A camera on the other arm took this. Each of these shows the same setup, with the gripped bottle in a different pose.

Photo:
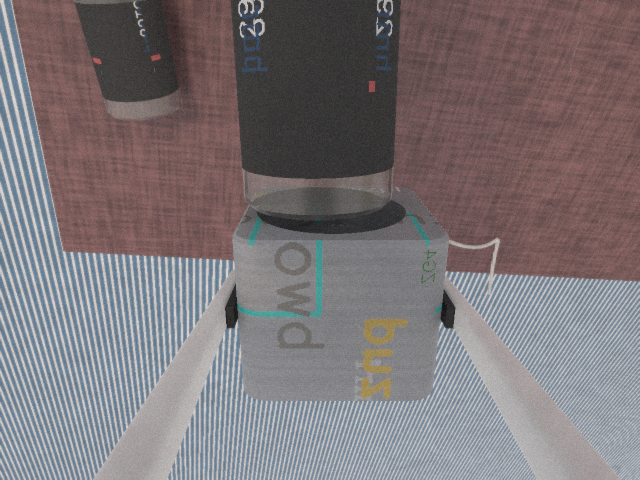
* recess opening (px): (330, 208)
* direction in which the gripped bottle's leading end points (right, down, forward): [0.01, 0.94, 0.33]

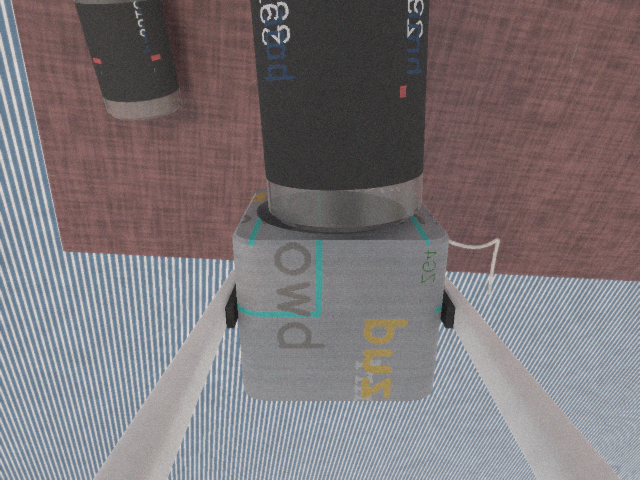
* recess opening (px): (330, 208)
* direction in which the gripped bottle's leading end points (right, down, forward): [0.05, 0.93, 0.35]

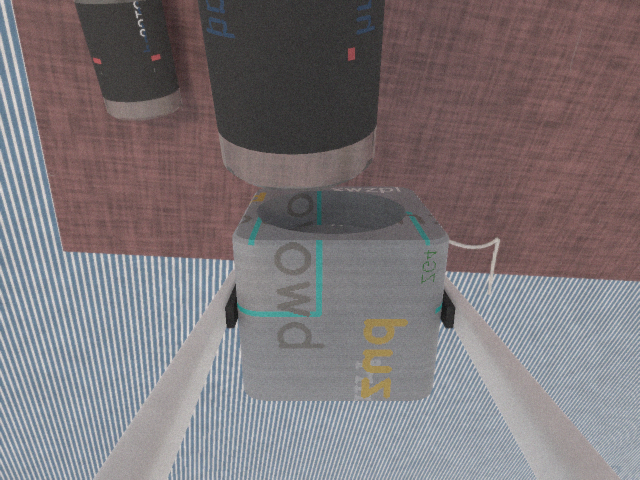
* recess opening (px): (330, 208)
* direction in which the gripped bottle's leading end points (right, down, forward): [0.01, 0.80, 0.59]

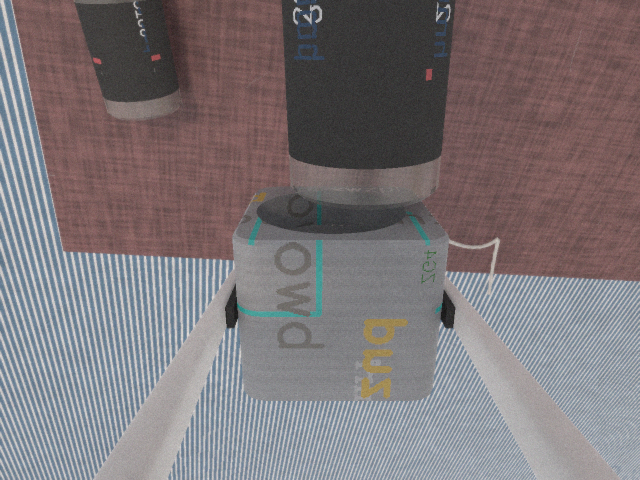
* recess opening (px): (330, 208)
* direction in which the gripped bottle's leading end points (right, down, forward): [0.02, 0.91, 0.40]

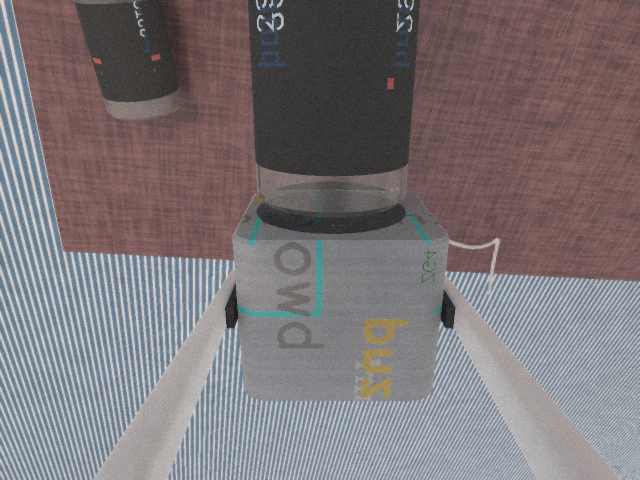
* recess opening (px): (330, 208)
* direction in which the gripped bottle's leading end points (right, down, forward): [0.00, 0.93, 0.36]

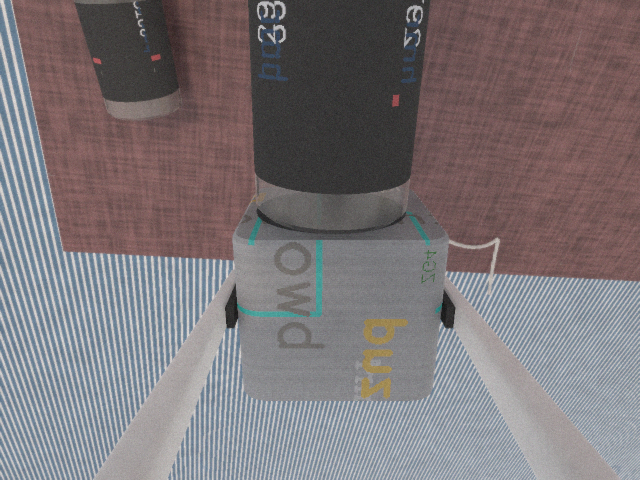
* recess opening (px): (330, 208)
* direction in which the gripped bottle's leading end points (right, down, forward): [-0.02, 0.91, 0.42]

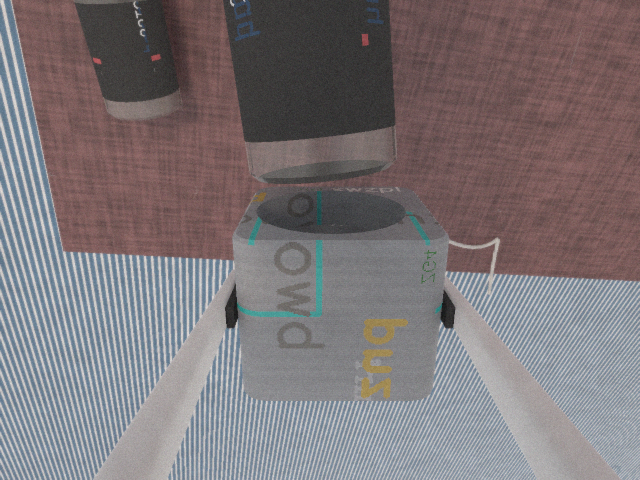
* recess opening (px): (330, 208)
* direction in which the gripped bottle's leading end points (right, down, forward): [0.11, 0.95, 0.30]
